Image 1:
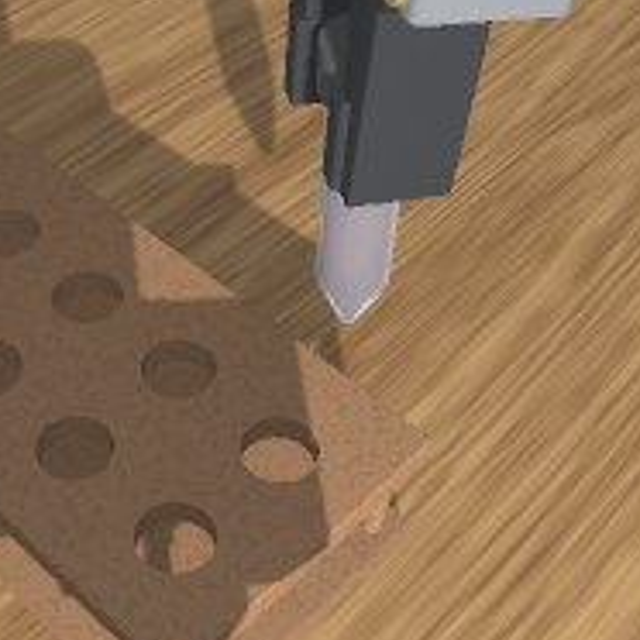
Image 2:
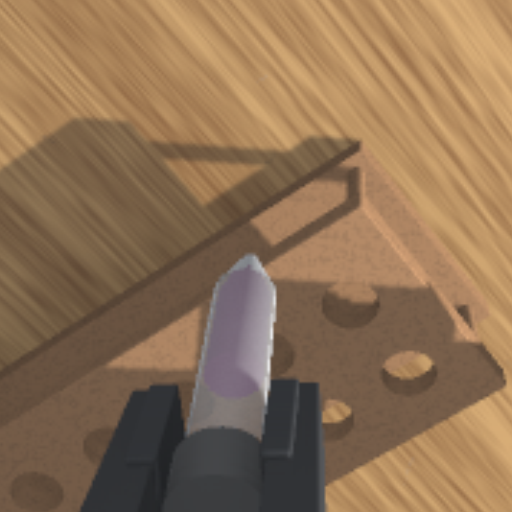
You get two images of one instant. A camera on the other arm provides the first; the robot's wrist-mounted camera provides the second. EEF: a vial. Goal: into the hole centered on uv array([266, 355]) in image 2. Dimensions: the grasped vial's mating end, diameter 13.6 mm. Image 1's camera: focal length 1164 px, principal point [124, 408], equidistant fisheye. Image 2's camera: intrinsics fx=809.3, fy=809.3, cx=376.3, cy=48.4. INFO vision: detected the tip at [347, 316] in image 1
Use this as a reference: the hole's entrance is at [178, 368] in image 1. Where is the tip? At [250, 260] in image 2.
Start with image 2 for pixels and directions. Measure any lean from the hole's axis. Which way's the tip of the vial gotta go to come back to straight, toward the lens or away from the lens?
Away
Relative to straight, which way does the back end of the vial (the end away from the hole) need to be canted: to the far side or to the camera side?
Camera side
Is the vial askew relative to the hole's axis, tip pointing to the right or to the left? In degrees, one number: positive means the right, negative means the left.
-2.7
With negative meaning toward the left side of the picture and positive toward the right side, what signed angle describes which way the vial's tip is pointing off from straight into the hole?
-2.7°
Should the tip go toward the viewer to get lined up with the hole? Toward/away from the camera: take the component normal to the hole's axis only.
No
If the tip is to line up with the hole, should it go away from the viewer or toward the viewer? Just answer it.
Away
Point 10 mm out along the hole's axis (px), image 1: [178, 334]
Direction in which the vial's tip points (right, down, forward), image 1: [0.08, 0.56, 0.82]
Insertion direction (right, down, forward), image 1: [0.04, 0.60, 0.80]
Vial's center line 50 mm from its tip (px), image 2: [225, 434]
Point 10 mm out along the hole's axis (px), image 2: [262, 383]
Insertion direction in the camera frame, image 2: [-0.02, -0.33, 0.94]
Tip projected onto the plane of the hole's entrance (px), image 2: [253, 243]
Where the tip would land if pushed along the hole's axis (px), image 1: [343, 339]
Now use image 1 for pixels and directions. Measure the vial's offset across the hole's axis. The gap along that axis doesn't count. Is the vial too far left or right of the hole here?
right
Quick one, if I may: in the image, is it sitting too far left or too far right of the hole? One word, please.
right
